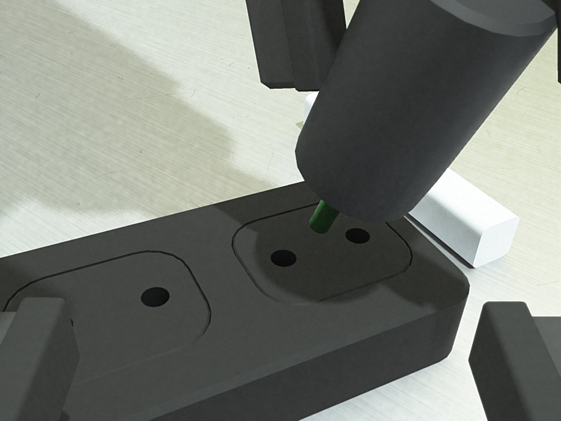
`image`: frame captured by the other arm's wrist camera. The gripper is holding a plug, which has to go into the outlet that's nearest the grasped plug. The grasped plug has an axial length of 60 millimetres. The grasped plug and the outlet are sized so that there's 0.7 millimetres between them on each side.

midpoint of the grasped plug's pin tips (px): (343, 201)
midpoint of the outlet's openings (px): (321, 246)
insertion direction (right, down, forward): [-0.04, 0.80, 0.60]
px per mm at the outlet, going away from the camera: 2.9
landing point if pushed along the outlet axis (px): (338, 241)
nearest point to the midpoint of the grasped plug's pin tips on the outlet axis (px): (325, 207)
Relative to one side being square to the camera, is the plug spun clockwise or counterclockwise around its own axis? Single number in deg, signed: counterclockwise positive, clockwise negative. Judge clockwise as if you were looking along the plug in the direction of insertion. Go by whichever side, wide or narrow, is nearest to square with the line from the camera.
-11
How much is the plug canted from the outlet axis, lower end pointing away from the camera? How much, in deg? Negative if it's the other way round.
15
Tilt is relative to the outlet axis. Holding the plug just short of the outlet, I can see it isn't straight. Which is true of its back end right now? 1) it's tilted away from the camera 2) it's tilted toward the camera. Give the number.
2
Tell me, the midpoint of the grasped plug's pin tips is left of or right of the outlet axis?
right
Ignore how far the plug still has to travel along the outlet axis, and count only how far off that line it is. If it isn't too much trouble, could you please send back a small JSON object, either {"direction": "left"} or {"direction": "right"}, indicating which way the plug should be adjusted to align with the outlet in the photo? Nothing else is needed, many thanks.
{"direction": "left"}
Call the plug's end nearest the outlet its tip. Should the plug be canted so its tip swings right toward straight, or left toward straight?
Right
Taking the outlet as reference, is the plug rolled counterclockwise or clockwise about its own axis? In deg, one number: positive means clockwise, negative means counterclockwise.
-28
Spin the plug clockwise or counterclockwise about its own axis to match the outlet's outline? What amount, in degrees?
28 deg clockwise
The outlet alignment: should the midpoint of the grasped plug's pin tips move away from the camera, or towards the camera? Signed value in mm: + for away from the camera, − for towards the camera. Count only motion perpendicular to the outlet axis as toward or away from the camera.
-2.6
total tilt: 22 deg
